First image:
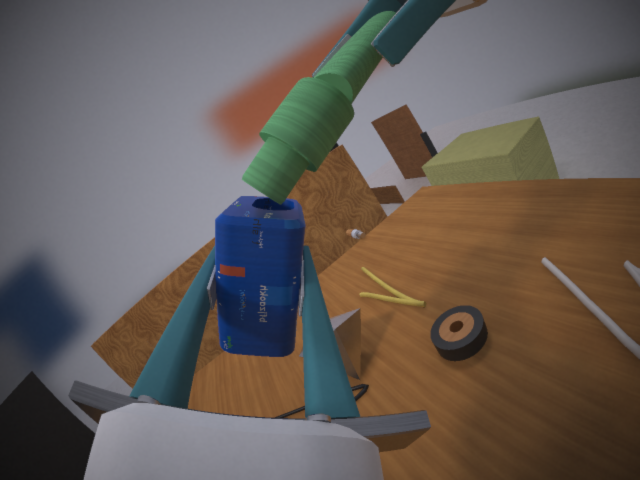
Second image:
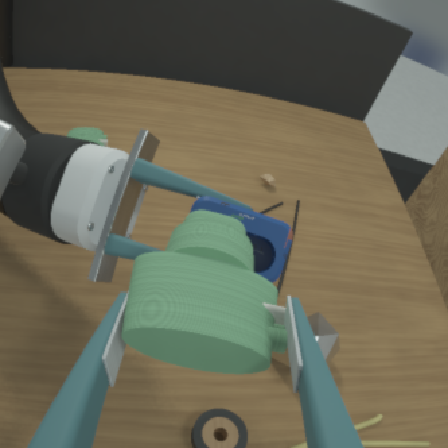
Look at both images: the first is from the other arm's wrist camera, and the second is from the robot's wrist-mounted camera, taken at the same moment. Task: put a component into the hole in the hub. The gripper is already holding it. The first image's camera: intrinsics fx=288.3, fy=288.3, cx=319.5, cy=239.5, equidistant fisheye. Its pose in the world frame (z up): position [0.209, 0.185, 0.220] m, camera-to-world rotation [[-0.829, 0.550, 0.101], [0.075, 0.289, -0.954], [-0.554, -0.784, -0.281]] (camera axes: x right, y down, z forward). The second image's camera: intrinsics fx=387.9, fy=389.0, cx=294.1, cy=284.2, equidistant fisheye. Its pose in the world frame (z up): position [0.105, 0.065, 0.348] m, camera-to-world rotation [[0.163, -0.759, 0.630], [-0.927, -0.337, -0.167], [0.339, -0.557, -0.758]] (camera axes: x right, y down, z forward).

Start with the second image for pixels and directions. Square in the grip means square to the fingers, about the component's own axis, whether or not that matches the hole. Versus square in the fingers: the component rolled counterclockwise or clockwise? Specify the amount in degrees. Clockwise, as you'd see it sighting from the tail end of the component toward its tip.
13° clockwise
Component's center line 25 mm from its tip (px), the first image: [298, 136]
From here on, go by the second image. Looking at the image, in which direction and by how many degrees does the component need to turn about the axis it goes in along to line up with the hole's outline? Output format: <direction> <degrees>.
clockwise 3
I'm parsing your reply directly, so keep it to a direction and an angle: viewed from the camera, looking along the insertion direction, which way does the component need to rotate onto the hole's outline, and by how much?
clockwise 3°
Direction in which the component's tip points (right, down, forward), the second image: [-0.11, -0.55, 0.83]
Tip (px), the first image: [261, 191]
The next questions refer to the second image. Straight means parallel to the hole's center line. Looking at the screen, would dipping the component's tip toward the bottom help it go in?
Yes
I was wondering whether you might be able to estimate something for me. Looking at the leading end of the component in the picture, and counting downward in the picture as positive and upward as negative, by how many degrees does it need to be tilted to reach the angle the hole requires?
+30°
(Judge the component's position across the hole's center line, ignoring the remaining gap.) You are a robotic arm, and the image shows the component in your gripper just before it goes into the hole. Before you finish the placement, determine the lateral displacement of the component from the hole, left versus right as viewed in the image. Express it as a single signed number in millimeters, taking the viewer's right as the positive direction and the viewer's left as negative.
-14.8 mm
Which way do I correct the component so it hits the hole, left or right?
right
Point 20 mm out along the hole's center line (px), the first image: [277, 157]
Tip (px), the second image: [214, 229]
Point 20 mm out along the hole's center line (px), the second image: [247, 249]
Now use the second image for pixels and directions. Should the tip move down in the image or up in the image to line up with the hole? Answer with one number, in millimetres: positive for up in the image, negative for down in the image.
-9.5
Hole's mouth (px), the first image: [273, 203]
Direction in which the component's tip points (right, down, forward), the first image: [-0.55, 0.83, 0.05]
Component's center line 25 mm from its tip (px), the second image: [210, 255]
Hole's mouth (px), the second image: [245, 250]
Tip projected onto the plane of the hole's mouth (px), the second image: [215, 230]
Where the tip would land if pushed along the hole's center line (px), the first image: [260, 210]
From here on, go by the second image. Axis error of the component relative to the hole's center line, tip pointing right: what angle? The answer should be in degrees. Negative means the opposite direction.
+1
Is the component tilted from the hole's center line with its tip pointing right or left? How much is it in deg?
1° right
